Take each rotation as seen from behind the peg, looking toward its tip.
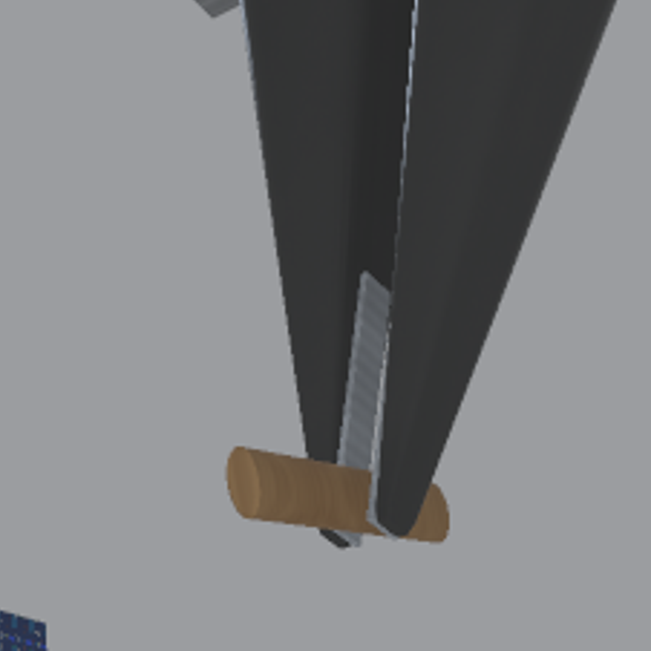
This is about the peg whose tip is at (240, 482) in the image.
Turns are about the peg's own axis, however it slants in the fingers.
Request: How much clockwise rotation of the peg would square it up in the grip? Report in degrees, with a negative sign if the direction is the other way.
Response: -6
